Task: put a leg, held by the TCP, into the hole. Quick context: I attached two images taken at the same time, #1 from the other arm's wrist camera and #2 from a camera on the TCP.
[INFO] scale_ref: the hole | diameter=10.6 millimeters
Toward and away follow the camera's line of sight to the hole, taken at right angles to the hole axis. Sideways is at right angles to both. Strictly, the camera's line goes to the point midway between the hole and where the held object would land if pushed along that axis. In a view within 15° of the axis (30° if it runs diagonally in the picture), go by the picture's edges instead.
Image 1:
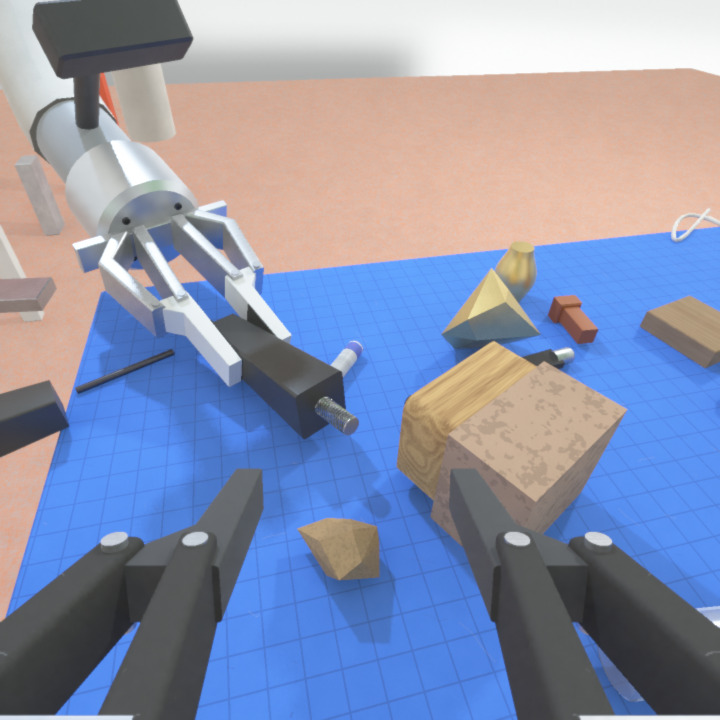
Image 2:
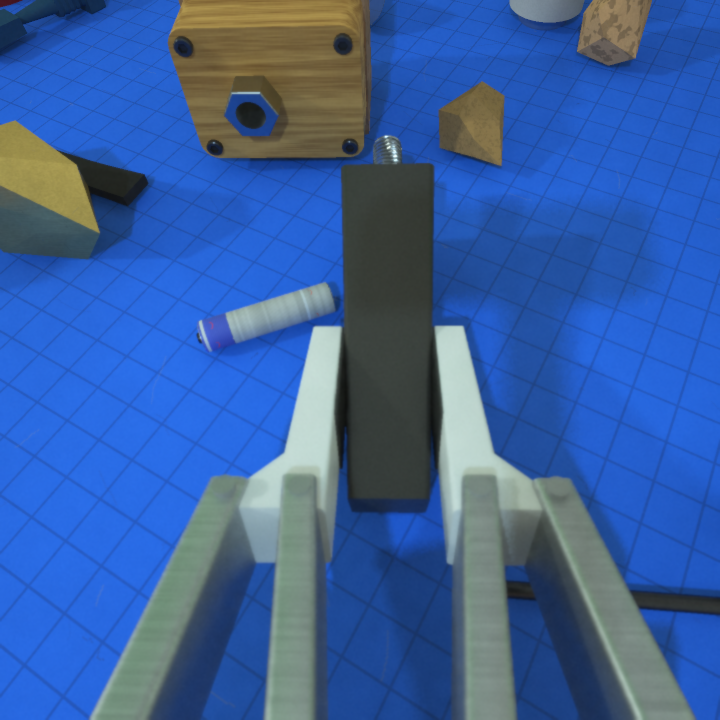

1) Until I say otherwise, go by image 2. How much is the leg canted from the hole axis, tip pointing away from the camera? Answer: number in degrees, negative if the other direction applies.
-6.8
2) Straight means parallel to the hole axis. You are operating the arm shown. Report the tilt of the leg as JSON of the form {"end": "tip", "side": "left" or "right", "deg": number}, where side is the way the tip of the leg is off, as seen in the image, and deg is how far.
{"end": "tip", "side": "left", "deg": 2.4}
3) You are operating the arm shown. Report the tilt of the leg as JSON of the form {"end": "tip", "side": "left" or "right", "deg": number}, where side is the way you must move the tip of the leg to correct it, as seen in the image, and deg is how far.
{"end": "tip", "side": "right", "deg": 2.4}
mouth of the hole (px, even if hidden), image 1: (440, 387)
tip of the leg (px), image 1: (351, 426)
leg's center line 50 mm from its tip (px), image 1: (289, 381)
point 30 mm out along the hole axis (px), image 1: (398, 357)
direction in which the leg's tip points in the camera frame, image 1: [0.67, 0.40, -0.63]
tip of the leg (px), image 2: (387, 145)
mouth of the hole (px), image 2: (250, 115)
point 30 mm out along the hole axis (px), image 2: (237, 173)
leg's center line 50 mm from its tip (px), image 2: (387, 268)
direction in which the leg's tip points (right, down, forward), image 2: [0.01, -0.91, 0.41]
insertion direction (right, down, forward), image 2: [0.04, -0.85, 0.52]
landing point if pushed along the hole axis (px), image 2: (388, 124)
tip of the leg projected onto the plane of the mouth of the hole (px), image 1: (368, 442)
